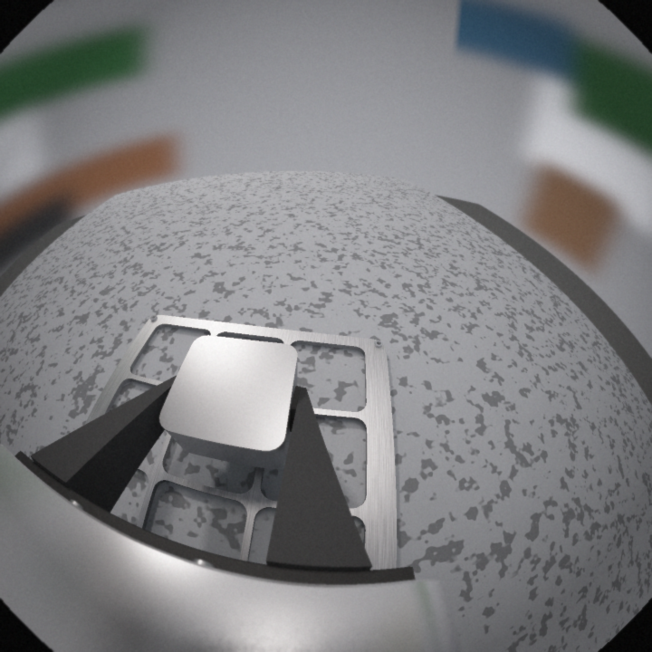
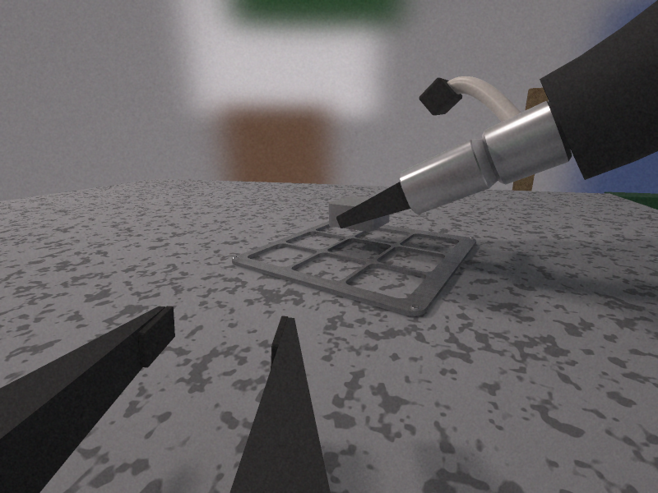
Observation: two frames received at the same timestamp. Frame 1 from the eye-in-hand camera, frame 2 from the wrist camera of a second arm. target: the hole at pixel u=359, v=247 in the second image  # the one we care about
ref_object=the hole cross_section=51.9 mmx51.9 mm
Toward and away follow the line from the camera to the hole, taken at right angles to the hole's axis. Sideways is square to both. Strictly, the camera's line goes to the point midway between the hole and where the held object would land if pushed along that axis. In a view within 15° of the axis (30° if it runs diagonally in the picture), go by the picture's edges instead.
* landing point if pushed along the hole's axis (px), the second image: (359, 242)
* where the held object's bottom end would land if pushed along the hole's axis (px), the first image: (247, 430)
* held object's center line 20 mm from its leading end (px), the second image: (359, 204)
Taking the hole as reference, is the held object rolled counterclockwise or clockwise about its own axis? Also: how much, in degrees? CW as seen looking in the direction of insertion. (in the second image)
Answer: counterclockwise, 1°
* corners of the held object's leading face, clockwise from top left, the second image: (326, 225), (350, 215), (391, 221), (370, 232)
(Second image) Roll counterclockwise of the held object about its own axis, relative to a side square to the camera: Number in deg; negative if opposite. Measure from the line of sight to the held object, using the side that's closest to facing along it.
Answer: -27
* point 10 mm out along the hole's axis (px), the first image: (209, 432)
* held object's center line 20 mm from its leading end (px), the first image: (231, 389)
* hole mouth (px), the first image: (214, 440)
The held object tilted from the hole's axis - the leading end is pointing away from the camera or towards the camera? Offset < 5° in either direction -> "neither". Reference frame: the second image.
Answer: neither
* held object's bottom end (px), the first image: (240, 412)
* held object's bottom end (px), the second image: (359, 223)
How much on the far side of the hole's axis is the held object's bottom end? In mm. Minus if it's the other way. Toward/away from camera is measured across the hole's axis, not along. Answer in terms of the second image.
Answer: 19.4
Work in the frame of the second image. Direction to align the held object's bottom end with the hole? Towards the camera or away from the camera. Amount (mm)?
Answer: towards, 19.4 mm
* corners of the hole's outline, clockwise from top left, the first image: (188, 392), (269, 407), (250, 496), (159, 470)
